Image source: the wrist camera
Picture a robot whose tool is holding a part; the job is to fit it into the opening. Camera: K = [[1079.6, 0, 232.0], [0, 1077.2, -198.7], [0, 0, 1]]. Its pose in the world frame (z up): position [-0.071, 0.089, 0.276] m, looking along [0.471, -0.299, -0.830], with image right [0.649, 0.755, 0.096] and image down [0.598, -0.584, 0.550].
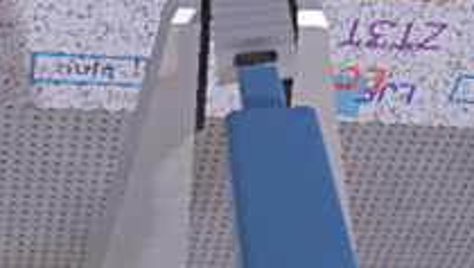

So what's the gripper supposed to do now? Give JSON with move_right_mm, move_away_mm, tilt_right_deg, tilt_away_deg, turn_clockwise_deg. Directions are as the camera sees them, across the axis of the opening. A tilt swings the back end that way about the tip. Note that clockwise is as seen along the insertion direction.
{"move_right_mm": 0.0, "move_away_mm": 0.0, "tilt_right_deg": -2, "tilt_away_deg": 1, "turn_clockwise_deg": -5}
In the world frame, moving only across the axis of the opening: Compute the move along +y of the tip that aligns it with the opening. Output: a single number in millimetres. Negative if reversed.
0
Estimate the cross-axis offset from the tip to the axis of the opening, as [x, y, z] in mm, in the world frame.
[0.0, 0.0, 0.0]
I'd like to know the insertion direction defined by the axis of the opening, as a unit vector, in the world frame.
[0.21, -0.13, -0.97]
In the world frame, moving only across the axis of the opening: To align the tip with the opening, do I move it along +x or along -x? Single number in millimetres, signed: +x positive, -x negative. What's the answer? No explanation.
0
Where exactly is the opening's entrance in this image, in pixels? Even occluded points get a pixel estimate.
[255, 59]
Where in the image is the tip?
[257, 70]
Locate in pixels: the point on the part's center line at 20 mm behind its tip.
[275, 165]
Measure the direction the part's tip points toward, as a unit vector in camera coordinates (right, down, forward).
[-0.08, -0.31, 0.95]
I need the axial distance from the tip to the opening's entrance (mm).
3 mm
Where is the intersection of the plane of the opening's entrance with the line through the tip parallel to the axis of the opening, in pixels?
[255, 59]
